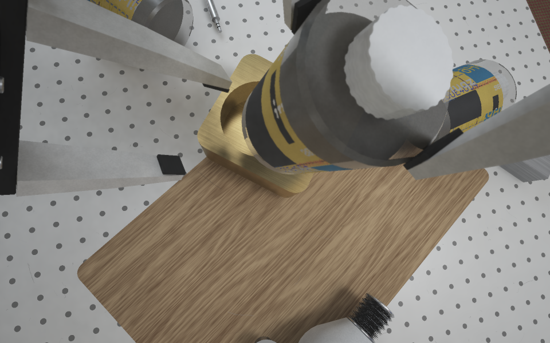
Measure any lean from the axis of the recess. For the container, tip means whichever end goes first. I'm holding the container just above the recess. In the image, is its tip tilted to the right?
No

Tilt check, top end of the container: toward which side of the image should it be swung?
Left

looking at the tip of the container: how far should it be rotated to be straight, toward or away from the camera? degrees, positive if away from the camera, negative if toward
-4°

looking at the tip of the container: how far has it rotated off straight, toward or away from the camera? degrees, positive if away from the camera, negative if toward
+4°

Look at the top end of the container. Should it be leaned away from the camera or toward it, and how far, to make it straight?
Away from the camera, 4 degrees

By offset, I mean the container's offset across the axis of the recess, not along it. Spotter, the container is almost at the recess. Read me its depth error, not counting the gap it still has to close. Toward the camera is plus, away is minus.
+16.2 mm

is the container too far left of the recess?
no
